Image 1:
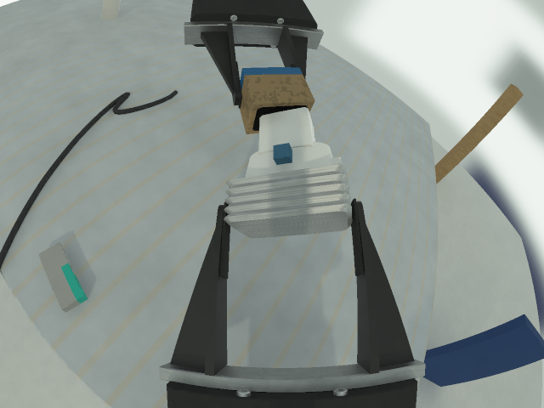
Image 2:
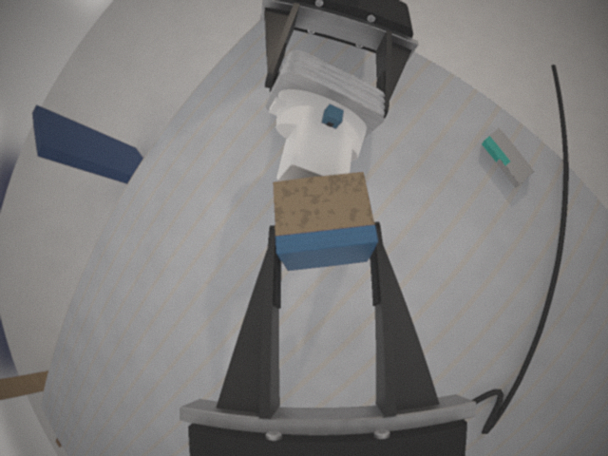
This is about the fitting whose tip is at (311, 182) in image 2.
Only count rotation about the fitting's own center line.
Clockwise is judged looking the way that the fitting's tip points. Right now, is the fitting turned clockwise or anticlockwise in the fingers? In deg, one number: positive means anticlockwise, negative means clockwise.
13

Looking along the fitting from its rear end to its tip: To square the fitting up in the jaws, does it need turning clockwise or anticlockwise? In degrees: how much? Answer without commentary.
13° clockwise

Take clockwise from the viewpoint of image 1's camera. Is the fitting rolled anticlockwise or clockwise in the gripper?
Anticlockwise
